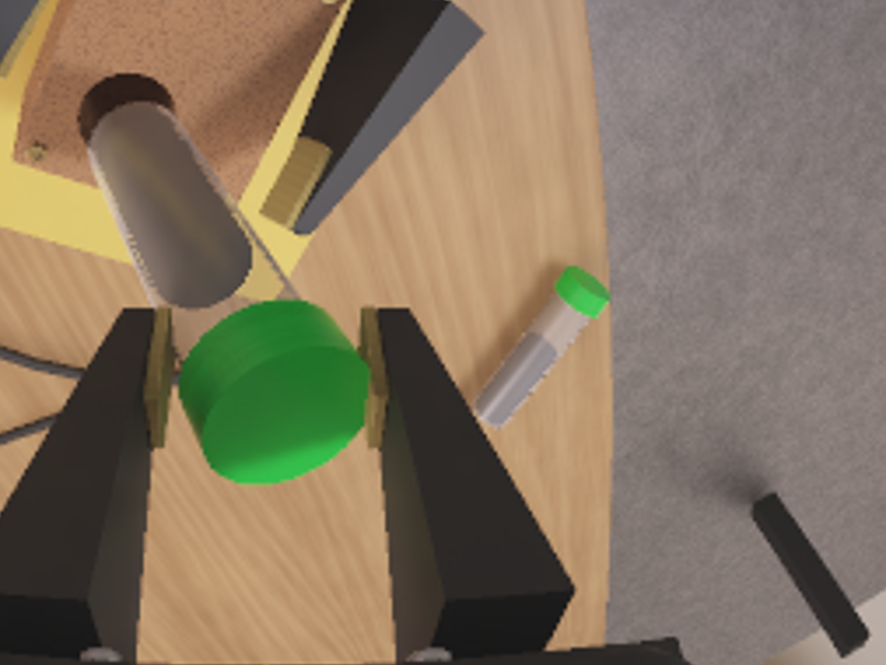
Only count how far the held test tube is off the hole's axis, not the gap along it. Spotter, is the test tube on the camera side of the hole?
No
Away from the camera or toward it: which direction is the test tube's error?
Away from the camera.
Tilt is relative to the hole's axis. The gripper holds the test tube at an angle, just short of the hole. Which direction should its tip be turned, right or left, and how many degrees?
Right, 11 degrees
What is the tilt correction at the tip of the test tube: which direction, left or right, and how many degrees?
Right, 11°
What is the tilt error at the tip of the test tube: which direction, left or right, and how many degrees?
Left, 11°
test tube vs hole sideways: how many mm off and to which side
1.5 mm, right
